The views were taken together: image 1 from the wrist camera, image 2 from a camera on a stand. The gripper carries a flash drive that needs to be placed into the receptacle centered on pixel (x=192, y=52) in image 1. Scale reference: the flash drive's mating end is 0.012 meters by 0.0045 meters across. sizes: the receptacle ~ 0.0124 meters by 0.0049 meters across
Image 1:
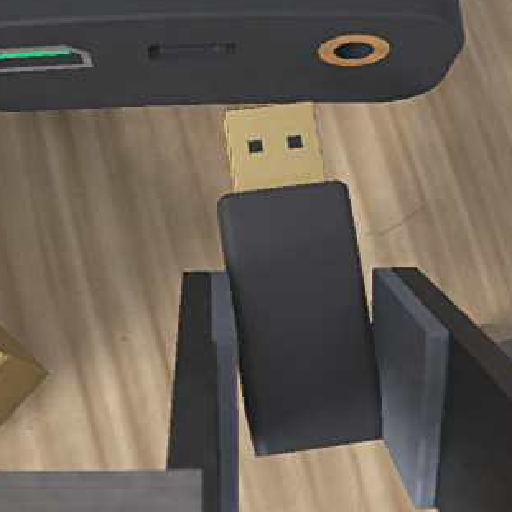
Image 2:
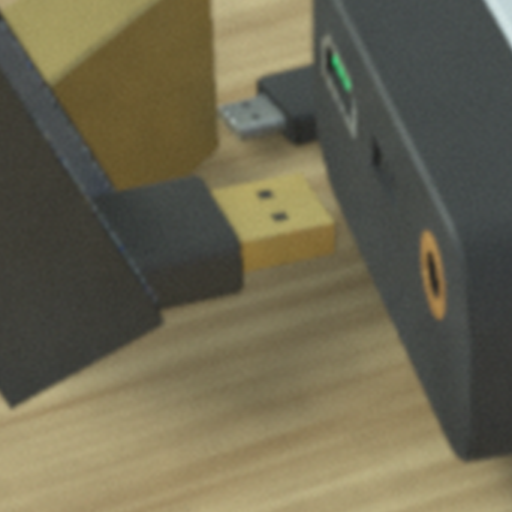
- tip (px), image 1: (267, 110)
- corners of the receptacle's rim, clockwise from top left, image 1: (147, 45), (236, 43), (235, 58), (149, 60)
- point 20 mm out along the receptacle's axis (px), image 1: (195, 185)
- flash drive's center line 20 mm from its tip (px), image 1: (290, 253)
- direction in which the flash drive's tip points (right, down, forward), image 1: [-0.13, -0.98, 0.17]
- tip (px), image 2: (319, 212)
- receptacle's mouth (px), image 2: (384, 173)
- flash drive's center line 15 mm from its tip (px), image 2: (197, 238)
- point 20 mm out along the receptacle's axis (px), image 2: (221, 197)
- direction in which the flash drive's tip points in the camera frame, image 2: [0.94, -0.21, 0.25]
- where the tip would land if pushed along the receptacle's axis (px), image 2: (404, 199)
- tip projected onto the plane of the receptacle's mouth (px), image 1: (263, 43)

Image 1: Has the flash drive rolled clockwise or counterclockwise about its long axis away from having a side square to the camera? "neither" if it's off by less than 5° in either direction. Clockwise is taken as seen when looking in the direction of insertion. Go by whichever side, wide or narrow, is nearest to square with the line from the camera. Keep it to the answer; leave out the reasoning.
clockwise

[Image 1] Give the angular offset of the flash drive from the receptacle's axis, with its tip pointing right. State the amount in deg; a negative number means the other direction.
-6

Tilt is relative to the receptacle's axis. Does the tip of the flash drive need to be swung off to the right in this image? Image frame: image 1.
Yes.

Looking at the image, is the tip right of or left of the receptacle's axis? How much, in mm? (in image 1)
right, 10.1 mm

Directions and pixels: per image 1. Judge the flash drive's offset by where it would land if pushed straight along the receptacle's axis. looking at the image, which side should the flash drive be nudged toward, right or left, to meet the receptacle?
left

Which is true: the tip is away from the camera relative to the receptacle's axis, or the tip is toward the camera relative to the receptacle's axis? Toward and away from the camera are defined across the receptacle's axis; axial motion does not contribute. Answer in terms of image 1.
toward

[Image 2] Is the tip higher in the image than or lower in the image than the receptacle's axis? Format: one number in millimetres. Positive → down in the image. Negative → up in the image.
3.4

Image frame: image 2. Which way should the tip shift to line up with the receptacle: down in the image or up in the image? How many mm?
up, 3.4 mm

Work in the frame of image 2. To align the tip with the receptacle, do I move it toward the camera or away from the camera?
away

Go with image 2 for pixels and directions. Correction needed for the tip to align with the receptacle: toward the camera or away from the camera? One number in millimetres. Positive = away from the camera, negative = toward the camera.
9.7

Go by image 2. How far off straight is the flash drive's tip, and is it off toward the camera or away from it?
5°, away from the camera

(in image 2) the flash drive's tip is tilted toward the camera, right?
no
